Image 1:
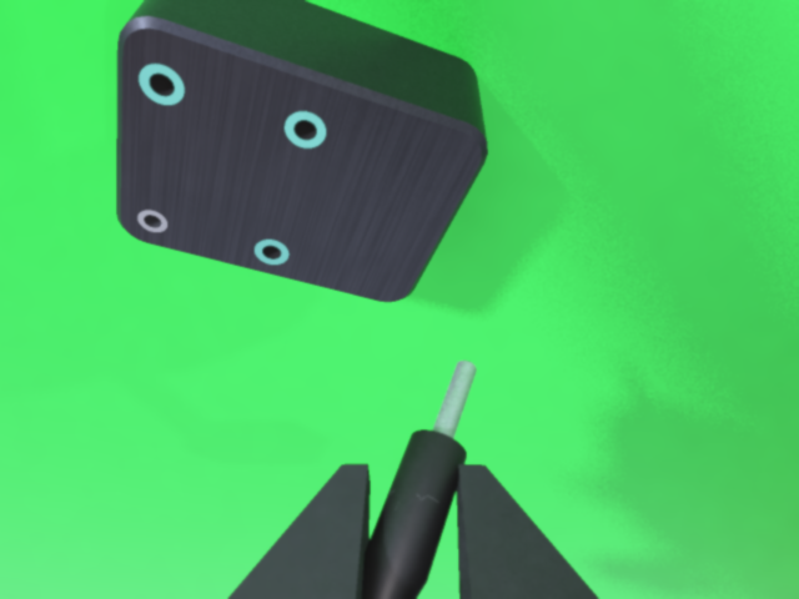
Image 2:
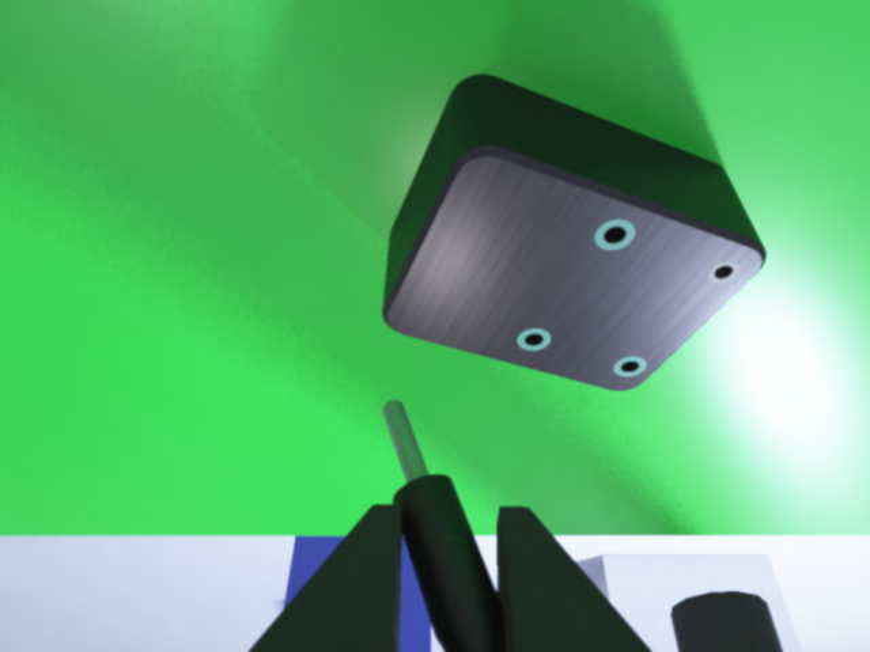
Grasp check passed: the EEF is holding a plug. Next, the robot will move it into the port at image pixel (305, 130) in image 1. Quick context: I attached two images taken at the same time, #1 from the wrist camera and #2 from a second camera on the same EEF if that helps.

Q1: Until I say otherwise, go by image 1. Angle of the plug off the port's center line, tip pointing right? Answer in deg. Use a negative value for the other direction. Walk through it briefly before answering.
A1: Tip at (467, 364)
30 mm back along its center line: (415, 512)
If it were straight, that would be at (480, 522)
The difference has a component of 63.7 px left
At about 6.39 px/mm, that's 63.7 / 6.39 = 10.0 mm
Its back end leans asin(10.0 / 30) = 19° that way, so its tip points right
Answer: 19

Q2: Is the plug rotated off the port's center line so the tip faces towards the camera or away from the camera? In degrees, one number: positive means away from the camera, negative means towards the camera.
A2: -2

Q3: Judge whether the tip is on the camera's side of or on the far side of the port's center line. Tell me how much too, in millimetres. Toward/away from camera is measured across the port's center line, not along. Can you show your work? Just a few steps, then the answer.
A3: Image 1: tip at (467, 364), port at (305, 130)
Image 2: tip at (391, 404), port at (534, 339)
Let g be the gap along the axis, d the offset away from image 1's camera, and s the offset to the right in image 1
s ≈ 33.8 mm
In image 1 it looks 33.6 mm out along the axis: 0.54 g + 0.81 d - 0.21 s = 33.6
In image 2 it looks 8.6 mm out along the axis: 0.76 g - 0.63 d - 0.18 s = 8.6
Solving: g = 39.3 mm, d = 24.1 mm
Answer: 24.1 mm to the far side
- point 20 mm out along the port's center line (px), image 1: (291, 190)
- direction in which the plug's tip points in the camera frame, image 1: [0.35, -0.70, 0.62]
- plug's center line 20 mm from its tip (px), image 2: (426, 503)
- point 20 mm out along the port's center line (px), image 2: (541, 405)
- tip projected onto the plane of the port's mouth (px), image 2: (402, 257)
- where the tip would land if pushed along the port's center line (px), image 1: (456, 228)

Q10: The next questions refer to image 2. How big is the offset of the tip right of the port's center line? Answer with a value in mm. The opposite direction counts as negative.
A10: -29.8

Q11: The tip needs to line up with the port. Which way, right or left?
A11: right
